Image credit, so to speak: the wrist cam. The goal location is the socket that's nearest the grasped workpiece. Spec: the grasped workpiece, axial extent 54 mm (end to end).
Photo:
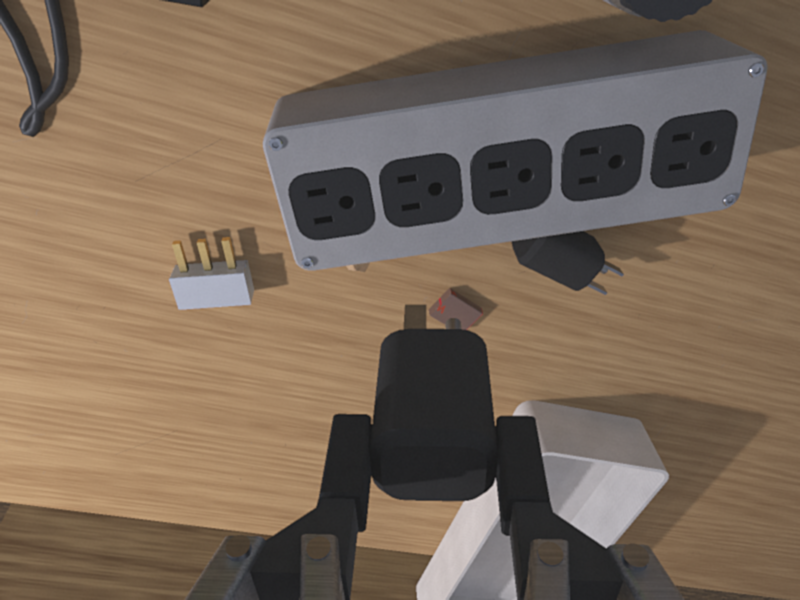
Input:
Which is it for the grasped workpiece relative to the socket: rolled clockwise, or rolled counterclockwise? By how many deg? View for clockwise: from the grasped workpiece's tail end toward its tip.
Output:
clockwise, 6°
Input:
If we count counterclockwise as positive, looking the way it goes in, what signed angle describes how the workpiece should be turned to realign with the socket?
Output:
6°
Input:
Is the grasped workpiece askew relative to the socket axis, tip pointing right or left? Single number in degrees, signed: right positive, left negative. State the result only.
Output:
6
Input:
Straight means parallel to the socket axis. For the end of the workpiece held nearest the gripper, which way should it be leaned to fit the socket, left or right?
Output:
right
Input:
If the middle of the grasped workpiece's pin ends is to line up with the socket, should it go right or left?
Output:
right
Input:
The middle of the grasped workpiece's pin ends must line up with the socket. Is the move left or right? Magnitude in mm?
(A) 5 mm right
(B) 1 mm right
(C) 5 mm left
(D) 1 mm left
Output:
A
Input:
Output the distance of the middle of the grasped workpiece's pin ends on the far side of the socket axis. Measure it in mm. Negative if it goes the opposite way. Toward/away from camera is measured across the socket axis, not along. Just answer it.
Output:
1
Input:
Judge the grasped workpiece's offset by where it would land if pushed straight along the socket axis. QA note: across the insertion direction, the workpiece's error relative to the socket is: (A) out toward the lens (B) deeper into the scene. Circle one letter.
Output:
B
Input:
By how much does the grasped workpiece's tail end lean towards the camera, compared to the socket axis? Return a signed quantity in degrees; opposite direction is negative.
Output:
0
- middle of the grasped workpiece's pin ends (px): (433, 323)
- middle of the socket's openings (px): (421, 191)
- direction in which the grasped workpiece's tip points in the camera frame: [0.04, -0.60, 0.80]
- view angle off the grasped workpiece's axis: 39°
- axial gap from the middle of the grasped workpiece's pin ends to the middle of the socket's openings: 85 mm
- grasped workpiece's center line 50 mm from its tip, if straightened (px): (456, 456)
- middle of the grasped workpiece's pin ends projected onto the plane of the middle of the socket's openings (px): (411, 196)
